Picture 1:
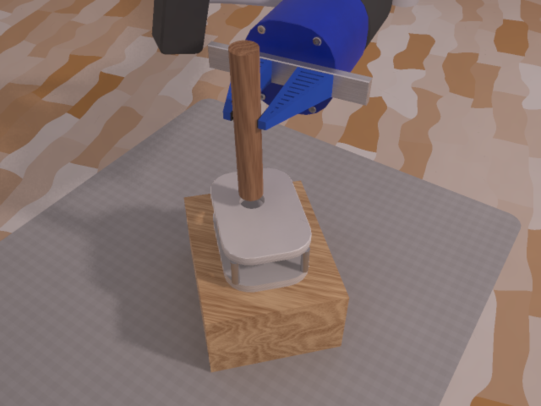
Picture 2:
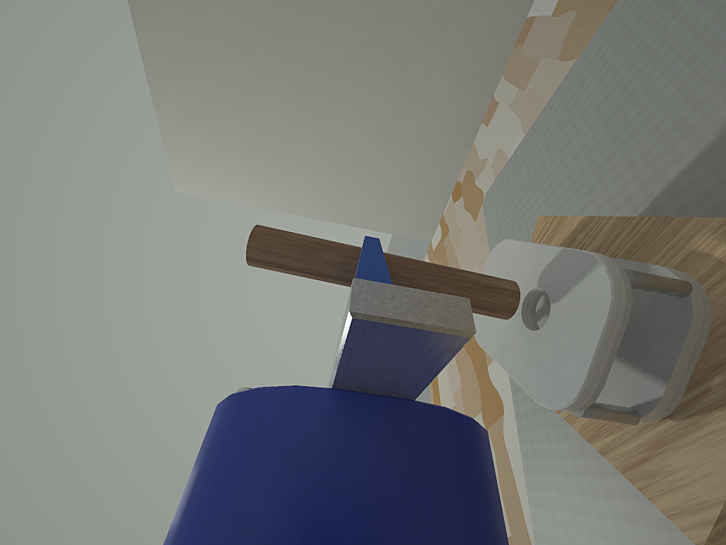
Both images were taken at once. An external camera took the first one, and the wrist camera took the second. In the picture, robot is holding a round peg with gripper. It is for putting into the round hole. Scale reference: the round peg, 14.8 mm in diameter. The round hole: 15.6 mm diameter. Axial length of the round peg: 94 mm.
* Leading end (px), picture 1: (251, 192)
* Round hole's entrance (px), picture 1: (251, 199)
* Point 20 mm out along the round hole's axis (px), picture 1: (251, 174)
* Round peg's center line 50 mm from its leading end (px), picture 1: (247, 124)
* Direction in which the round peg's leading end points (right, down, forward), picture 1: [0.01, 0.71, 0.70]
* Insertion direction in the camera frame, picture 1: [-0.01, 0.73, 0.68]
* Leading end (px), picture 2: (508, 300)
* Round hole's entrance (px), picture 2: (534, 309)
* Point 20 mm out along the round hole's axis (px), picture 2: (482, 299)
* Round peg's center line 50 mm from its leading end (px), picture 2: (376, 271)
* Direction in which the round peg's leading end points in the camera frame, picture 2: [0.98, 0.21, 0.06]
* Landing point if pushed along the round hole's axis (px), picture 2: (530, 304)
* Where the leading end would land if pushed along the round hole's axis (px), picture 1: (251, 203)
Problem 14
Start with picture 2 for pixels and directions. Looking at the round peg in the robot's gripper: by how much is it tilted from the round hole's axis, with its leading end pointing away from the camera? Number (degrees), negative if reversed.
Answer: -1
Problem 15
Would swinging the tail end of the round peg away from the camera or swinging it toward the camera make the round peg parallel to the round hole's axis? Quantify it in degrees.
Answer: Toward, 1°
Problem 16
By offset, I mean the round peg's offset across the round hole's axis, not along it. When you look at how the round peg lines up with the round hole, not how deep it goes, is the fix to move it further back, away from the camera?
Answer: No
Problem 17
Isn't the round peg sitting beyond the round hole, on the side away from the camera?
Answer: Yes
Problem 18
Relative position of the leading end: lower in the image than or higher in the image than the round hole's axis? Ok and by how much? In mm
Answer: Higher, 1.6 mm
